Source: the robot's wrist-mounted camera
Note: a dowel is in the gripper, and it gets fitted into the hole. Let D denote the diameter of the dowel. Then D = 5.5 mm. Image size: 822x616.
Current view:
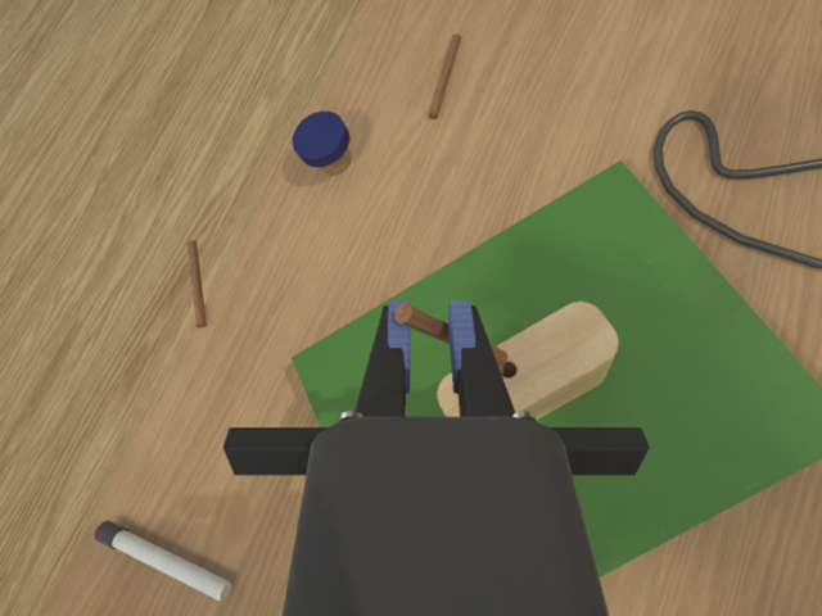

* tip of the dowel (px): (500, 357)
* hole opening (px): (508, 369)
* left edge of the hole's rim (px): (499, 370)
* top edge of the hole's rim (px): (507, 361)
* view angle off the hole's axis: 12°
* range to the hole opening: 18.0 cm
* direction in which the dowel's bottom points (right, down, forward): [0.58, 0.28, 0.76]
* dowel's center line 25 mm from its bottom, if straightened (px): (492, 339)
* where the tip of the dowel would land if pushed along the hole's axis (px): (500, 358)
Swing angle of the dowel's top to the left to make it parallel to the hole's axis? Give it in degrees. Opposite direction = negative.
-20
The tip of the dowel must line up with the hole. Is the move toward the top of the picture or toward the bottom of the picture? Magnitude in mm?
4.0 mm down
